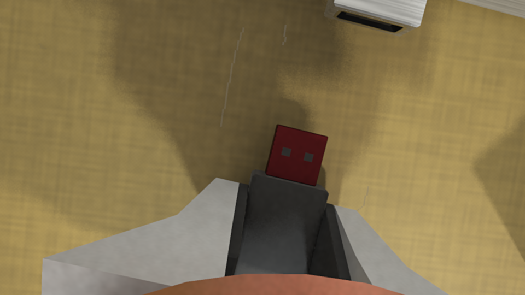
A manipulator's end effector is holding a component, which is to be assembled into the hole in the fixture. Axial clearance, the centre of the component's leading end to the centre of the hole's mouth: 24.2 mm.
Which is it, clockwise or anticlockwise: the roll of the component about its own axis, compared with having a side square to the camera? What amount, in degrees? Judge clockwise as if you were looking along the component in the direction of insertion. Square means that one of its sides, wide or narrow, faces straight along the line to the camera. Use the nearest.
Clockwise, 8°

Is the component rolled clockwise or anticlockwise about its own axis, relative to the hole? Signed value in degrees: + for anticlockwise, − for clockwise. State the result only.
0

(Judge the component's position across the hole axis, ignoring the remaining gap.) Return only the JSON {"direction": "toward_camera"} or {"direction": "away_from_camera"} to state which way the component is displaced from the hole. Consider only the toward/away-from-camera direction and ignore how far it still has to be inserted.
{"direction": "away_from_camera"}

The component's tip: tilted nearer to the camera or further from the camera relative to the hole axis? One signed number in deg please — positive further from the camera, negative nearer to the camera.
0
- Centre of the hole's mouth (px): [369, 22]
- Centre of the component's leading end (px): [302, 130]
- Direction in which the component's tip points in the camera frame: [0.24, -0.97, -0.06]
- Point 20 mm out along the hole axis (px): [344, 119]
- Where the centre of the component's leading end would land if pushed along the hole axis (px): [327, 27]
